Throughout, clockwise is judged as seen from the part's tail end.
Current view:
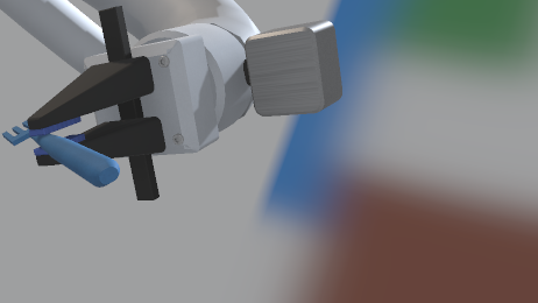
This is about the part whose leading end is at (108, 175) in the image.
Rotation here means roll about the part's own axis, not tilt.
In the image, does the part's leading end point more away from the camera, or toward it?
Toward
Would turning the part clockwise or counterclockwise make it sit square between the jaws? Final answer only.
Counterclockwise
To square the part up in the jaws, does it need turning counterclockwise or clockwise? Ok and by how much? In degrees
Counterclockwise, 15°
